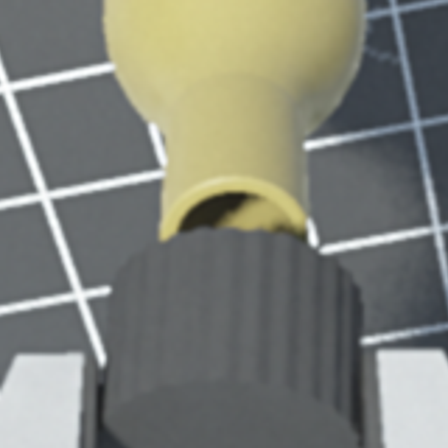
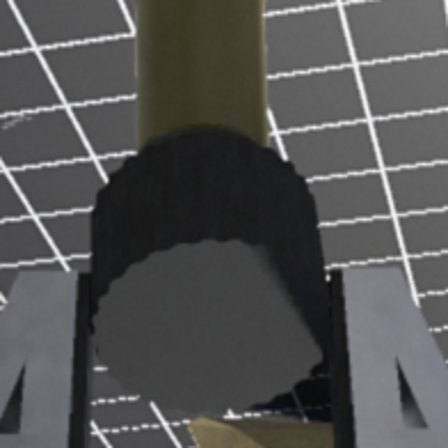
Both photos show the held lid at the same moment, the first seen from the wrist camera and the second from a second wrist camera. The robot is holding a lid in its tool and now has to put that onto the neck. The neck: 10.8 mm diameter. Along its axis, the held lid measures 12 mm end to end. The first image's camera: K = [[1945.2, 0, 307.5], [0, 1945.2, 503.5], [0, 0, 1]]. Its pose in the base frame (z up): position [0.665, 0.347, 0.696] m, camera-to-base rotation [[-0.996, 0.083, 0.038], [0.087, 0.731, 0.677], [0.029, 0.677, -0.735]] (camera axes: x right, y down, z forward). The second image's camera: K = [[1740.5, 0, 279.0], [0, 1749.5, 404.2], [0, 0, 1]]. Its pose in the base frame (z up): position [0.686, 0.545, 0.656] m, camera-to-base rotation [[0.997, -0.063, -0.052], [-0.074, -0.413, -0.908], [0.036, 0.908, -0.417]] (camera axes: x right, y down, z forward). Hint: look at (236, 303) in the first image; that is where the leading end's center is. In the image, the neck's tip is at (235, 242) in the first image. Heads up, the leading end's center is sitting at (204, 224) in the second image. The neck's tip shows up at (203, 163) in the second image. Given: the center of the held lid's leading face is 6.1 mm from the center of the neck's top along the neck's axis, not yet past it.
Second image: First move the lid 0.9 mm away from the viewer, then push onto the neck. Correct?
Not yet. Swing the lid's rear end 2° to the left and 19° away from the viewer, pivoting on its leading end. Then make that move, and guide it straight on.
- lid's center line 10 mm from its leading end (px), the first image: (230, 426)
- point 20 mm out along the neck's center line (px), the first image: (236, 422)
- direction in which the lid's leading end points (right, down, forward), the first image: [0.02, -0.88, 0.48]
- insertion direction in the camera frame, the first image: [-0.03, -0.68, 0.74]
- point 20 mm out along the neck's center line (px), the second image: (207, 391)
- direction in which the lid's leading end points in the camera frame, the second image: [-0.08, -0.73, 0.68]
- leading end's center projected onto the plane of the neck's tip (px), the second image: (202, 157)
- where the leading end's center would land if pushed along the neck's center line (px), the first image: (236, 252)
